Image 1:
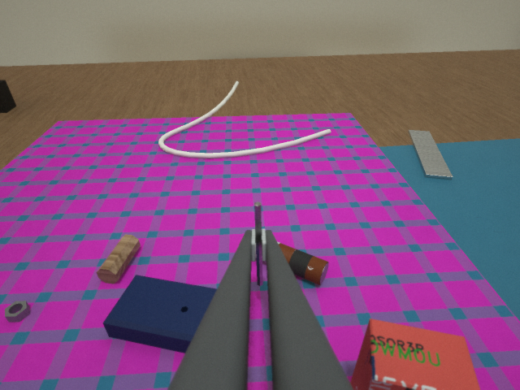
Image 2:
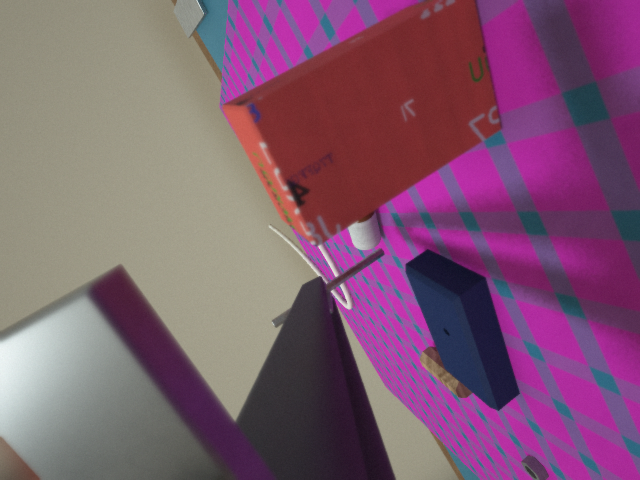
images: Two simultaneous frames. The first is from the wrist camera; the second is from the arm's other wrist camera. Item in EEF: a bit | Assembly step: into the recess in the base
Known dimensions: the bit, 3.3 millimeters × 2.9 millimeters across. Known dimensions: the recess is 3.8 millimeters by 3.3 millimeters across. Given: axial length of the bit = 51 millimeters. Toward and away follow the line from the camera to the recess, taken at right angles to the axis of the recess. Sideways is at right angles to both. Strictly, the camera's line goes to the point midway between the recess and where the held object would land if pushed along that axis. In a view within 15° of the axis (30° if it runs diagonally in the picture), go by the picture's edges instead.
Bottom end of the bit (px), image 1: (260, 283)
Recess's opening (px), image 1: (184, 309)
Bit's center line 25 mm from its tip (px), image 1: (258, 247)
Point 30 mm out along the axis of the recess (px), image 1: (175, 266)
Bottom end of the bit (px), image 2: (382, 251)
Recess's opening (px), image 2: (446, 331)
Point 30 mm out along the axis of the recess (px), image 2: (384, 377)
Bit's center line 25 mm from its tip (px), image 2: (330, 286)
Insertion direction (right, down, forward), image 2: [0.83, -0.53, 0.19]
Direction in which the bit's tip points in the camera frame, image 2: [0.83, -0.54, 0.16]
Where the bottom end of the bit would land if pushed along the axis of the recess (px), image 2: (389, 246)
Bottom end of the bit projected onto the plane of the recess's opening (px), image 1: (260, 287)

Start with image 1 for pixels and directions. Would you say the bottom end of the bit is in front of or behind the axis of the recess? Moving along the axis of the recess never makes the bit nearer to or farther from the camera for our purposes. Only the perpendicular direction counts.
Behind

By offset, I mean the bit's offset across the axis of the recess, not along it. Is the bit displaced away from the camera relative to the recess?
Yes

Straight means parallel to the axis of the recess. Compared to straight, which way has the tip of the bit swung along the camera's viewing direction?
Toward the camera

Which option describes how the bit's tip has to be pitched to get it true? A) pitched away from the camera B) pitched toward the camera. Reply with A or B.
A

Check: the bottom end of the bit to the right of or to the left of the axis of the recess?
Right

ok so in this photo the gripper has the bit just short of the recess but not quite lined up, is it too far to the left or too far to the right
too far to the right

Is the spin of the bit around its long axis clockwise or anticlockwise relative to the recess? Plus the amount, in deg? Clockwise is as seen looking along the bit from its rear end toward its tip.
Can't tell exactly from this view: probably between 12° clockwise and 29° anticlockwise. I'd look again from closer, or from another side.
